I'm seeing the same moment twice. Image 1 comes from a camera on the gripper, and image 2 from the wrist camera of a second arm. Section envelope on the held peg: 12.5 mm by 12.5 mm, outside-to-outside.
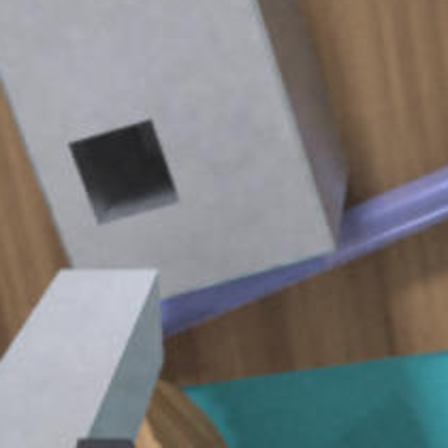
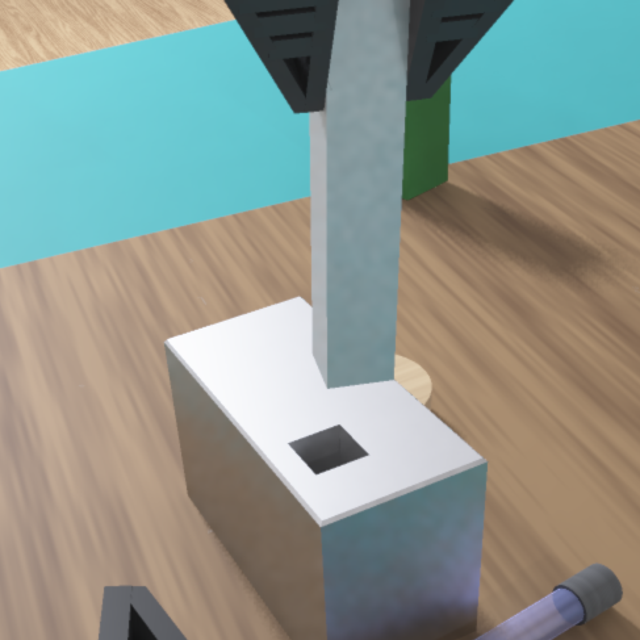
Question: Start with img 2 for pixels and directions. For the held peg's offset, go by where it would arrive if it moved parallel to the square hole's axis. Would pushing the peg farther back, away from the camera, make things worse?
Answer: No
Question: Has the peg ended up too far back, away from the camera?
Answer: No
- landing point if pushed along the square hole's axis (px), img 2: [355, 480]
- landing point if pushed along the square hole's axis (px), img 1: [149, 250]
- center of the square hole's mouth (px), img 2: [328, 449]
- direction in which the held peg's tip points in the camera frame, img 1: [-0.02, -0.32, 0.95]
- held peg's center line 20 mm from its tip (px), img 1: [84, 374]
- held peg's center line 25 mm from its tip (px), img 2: [354, 243]
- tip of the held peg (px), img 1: [112, 316]
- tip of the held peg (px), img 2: [352, 366]
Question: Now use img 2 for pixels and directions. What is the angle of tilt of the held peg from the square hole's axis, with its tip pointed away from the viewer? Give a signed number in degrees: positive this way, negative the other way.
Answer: -1
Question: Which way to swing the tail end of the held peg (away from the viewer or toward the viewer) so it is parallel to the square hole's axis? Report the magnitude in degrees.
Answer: 1° toward
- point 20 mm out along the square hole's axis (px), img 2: [324, 369]
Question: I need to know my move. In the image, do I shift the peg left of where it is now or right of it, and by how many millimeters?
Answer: Left of it, 5.4 mm
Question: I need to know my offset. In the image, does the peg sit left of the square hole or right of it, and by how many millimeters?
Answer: Right of it, 5.4 mm
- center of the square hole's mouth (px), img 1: [124, 172]
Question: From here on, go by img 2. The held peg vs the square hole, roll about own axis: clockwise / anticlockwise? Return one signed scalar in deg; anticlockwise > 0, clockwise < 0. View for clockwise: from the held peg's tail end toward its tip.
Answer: -16
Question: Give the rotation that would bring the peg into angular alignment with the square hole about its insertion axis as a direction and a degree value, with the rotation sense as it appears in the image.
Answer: anticlockwise 16 deg
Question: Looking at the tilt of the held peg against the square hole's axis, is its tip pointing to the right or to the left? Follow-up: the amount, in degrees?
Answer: 2° left
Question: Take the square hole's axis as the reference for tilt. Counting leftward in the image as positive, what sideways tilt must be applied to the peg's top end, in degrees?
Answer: 2°
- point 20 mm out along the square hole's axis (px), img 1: [95, 211]
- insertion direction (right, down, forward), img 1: [0.02, -0.33, 0.94]
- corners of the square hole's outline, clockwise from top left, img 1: [67, 143], [151, 119], [180, 202], [98, 225]
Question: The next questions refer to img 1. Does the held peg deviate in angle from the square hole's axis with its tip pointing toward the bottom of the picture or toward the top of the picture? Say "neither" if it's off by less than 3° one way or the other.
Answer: neither
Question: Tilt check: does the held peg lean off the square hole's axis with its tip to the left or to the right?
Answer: left
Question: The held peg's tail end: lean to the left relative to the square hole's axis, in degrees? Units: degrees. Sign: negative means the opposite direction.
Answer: -2
